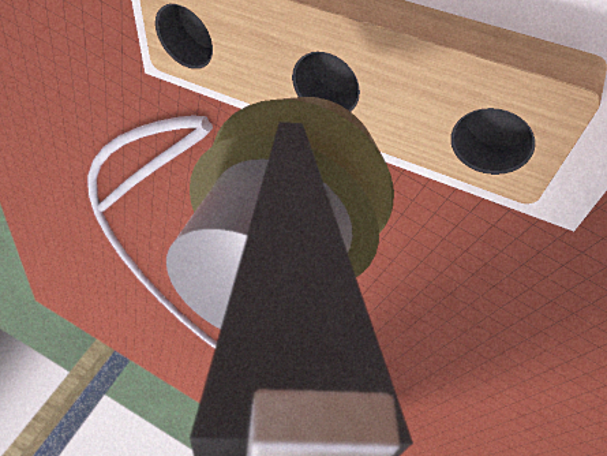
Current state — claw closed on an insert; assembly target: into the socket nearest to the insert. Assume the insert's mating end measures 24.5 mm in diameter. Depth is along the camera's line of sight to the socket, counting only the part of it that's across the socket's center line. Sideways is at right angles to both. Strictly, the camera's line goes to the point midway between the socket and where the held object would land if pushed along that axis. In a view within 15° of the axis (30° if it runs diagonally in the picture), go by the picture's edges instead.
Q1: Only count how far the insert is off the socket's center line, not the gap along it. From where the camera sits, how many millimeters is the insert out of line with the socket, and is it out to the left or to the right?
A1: 10 mm, to the right

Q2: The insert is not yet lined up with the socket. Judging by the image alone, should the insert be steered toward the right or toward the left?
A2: Toward the left

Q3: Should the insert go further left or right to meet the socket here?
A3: left

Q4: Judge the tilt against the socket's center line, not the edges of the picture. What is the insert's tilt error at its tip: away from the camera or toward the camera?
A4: The tip is off by 7.8° away from the camera.

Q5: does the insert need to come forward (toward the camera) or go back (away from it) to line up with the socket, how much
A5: back, 13 mm

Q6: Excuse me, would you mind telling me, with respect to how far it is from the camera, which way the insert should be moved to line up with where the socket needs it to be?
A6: Farther from the camera

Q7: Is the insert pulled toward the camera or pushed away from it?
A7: pulled

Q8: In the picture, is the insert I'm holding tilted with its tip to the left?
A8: Yes

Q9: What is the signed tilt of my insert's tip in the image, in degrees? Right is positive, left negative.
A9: -4.0°
